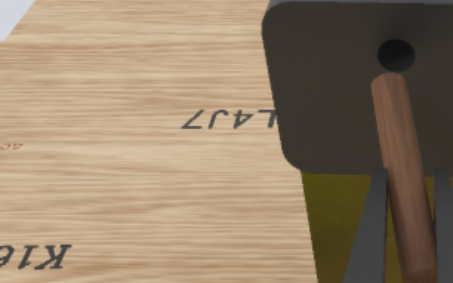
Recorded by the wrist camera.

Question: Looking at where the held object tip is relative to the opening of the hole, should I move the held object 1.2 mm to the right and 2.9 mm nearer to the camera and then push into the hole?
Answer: No. Tilt the held object's rear end 12° to the left and 13° nearer to the camera, pivoting on its tip. Then make that move, and push it straight in.
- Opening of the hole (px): (396, 55)
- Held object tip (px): (388, 82)
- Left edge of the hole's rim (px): (377, 53)
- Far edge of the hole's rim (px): (394, 71)
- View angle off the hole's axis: 33°
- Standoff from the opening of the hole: 6.6 mm
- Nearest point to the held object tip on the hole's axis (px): (394, 72)
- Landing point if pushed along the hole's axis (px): (389, 65)
